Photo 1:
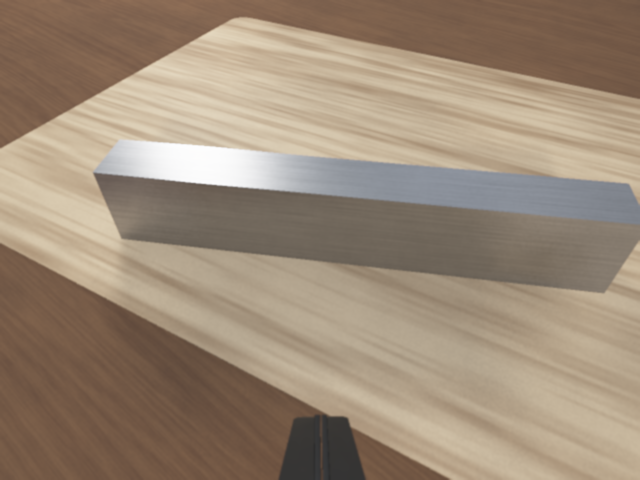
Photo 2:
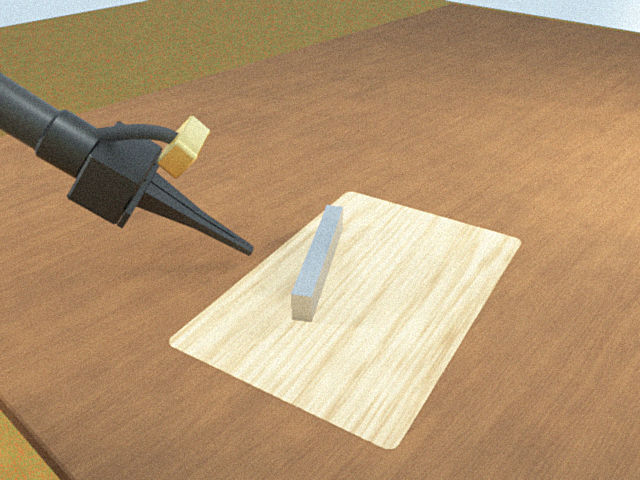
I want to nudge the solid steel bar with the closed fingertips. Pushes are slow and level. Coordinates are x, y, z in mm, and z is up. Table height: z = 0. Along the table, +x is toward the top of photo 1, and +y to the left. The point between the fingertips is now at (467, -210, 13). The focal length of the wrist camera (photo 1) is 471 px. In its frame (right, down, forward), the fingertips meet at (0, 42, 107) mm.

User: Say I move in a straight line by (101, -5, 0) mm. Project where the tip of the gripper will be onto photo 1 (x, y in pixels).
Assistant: (332, 163)

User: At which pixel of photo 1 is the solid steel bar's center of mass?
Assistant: (352, 213)

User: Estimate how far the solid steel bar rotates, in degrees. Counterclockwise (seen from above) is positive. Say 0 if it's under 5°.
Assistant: -24
